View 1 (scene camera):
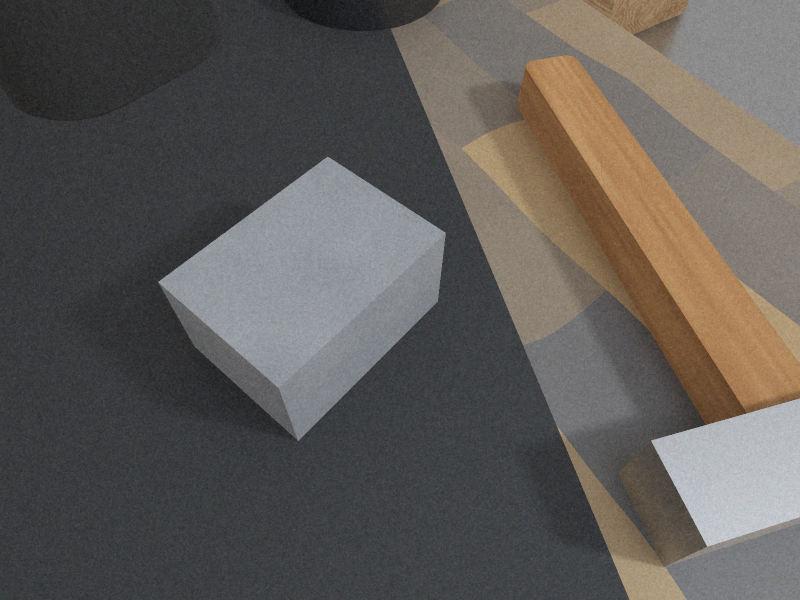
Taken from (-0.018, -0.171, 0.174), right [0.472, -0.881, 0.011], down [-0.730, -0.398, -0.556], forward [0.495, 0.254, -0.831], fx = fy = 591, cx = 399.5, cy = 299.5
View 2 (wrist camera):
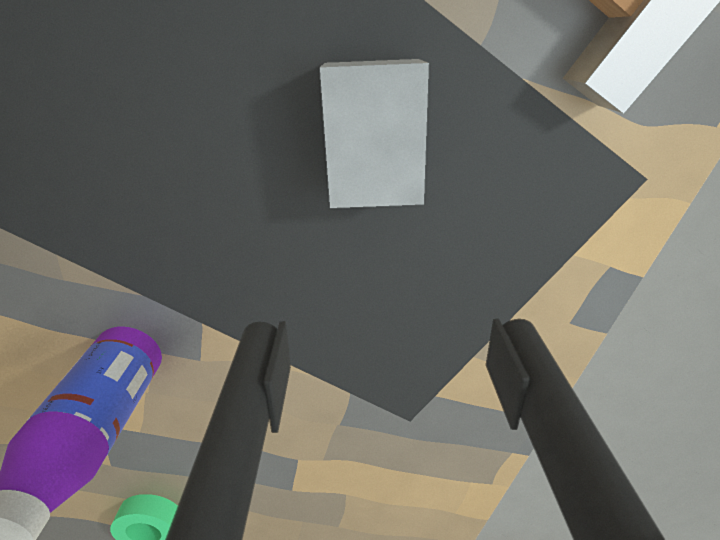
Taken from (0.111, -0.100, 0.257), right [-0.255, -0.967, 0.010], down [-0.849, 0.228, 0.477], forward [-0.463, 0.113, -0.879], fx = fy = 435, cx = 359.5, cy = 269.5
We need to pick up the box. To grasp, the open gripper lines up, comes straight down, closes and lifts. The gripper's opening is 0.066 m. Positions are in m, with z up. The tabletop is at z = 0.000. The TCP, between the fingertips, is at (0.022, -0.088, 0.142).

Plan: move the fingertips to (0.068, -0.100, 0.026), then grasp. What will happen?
It's held firmly, and lifts cleanly.

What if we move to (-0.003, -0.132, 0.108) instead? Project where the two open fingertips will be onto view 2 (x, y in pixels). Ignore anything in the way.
(420, 316) and (579, 315)

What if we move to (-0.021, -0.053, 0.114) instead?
(253, 396) and (403, 394)

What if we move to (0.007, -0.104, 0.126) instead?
(347, 340) and (524, 338)

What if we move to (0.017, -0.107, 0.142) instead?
(347, 344) and (547, 342)
